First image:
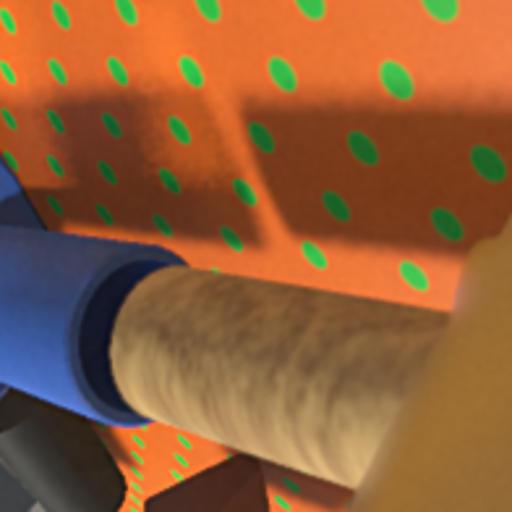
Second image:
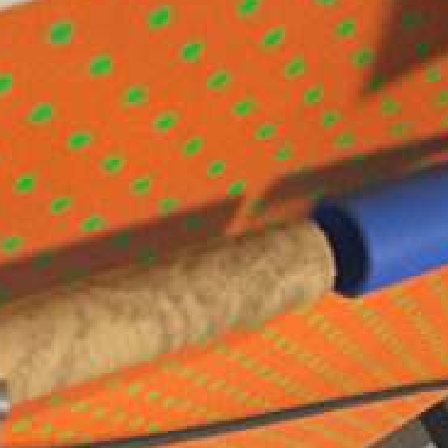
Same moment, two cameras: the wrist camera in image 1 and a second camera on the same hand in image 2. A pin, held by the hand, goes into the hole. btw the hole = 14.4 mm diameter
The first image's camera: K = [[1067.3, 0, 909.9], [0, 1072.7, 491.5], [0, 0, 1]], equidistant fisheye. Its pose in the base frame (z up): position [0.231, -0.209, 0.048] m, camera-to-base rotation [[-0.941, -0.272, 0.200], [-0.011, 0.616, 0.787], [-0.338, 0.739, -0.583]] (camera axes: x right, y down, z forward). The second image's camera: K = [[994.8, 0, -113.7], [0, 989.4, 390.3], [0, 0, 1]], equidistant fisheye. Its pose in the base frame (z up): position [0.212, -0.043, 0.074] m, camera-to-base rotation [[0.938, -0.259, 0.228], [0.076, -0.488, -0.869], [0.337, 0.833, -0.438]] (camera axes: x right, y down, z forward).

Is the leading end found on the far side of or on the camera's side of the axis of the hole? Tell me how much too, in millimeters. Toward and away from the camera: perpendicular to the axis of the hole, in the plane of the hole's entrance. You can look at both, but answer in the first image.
0 mm
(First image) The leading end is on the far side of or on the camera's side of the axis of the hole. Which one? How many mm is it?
0 mm
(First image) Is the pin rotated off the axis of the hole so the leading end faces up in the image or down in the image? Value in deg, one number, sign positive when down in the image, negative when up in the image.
-0.1
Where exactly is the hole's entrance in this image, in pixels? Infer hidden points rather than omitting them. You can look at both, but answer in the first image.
(141, 336)
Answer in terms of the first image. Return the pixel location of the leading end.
(173, 343)
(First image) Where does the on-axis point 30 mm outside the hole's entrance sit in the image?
(336, 386)
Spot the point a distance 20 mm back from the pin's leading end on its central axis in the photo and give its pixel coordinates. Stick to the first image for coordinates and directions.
(305, 377)
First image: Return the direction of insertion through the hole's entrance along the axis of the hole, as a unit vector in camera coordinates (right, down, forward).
[-0.94, -0.21, 0.27]
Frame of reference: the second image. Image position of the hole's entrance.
(336, 248)
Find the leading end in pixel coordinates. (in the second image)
(307, 257)
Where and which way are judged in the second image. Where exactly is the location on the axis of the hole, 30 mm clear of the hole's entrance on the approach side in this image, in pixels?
(181, 298)
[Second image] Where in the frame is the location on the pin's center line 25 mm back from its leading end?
(174, 300)
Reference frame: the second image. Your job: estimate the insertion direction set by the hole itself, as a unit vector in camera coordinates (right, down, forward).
[0.94, -0.30, 0.15]
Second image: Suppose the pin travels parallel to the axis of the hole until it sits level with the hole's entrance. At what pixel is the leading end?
(336, 248)
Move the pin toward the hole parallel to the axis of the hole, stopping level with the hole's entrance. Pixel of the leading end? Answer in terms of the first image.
(141, 335)
